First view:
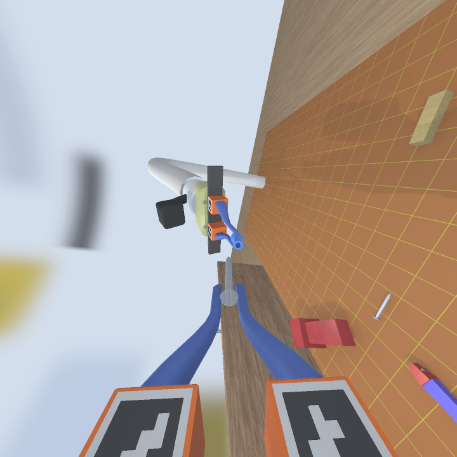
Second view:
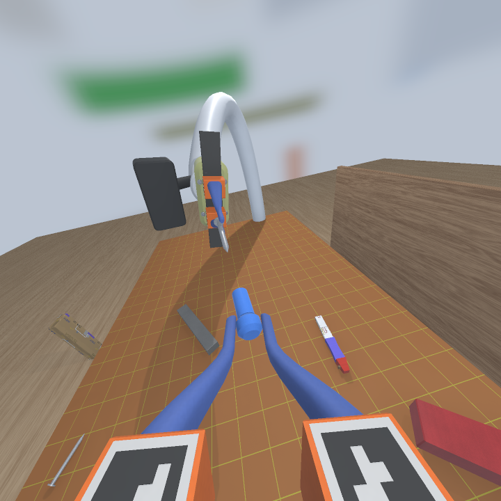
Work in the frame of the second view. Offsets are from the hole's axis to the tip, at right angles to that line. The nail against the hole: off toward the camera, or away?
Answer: toward the camera

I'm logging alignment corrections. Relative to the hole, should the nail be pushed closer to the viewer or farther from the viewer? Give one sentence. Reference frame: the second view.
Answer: It should be pushed farther from the viewer.
